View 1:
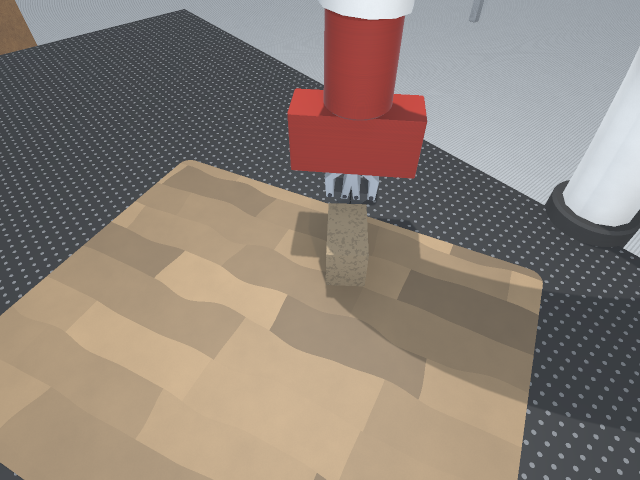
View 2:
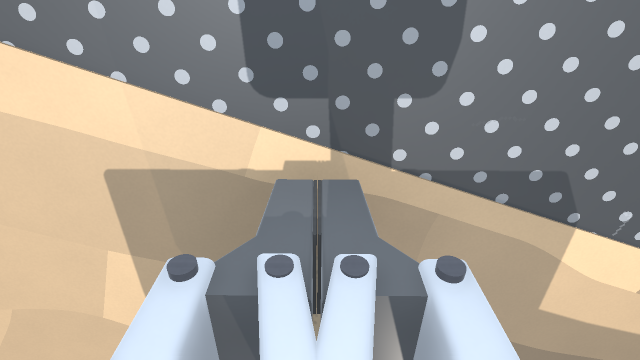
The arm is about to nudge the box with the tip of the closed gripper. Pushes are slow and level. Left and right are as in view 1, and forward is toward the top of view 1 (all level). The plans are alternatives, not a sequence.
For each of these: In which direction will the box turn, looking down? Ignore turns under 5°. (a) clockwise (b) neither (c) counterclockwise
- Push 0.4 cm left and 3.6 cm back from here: b
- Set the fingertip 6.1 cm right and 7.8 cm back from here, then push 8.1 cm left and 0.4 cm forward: a
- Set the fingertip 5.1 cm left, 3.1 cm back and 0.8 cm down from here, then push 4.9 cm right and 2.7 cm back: a
